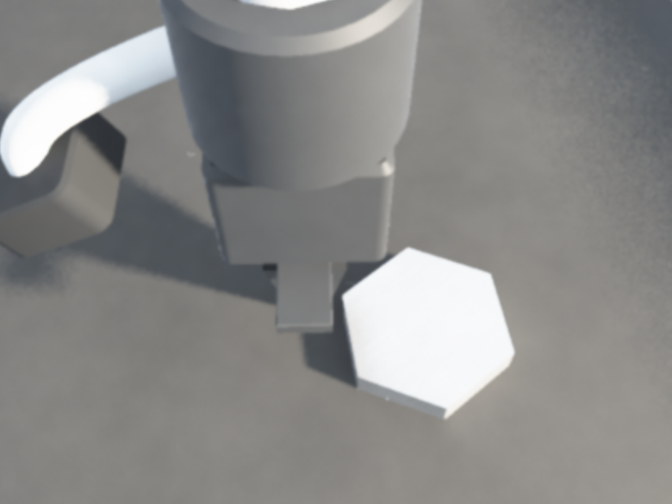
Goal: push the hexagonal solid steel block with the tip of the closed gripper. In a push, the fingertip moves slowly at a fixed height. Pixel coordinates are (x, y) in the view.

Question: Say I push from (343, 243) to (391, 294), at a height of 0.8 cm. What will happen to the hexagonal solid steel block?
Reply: It slides along with almost no turn.
